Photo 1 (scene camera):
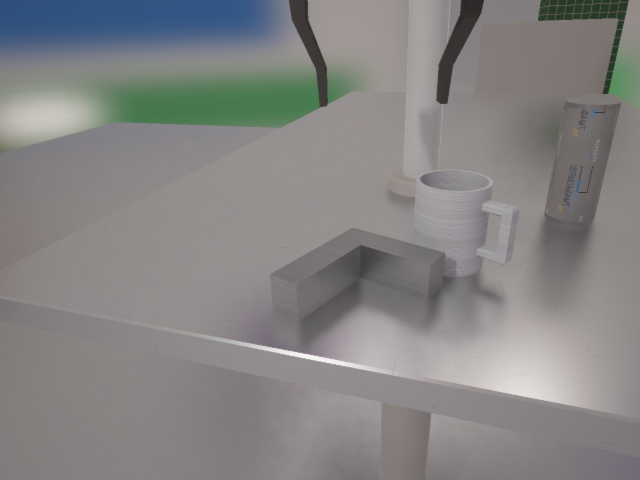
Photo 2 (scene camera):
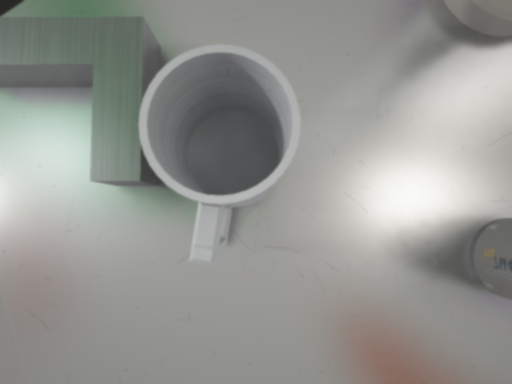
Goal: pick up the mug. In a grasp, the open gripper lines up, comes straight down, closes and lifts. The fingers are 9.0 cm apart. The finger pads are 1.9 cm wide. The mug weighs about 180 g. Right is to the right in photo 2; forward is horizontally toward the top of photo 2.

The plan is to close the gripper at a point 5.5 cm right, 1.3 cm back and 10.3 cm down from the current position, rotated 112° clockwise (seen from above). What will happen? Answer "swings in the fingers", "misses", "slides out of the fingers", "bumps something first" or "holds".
slides out of the fingers
